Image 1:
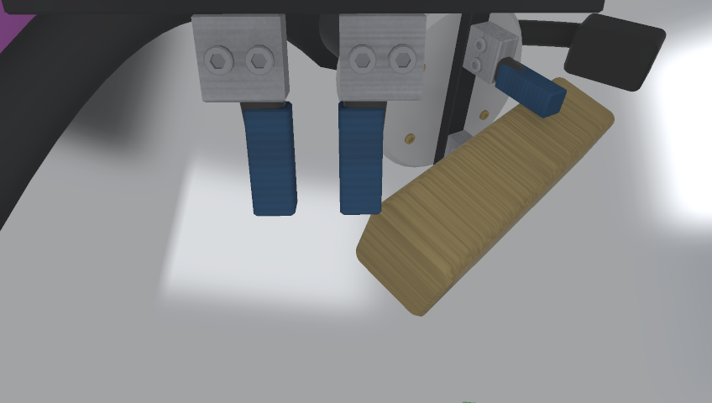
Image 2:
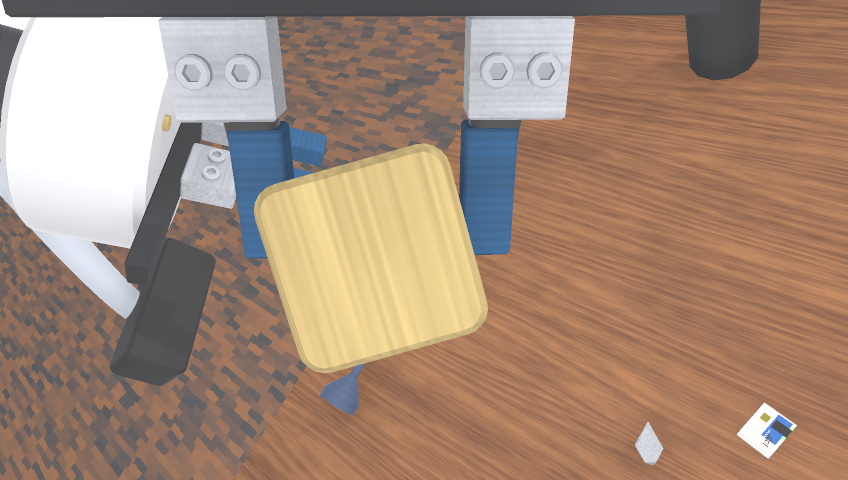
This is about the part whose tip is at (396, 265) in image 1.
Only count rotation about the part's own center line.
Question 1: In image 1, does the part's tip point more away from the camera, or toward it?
Toward
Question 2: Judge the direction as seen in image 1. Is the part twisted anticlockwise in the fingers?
No
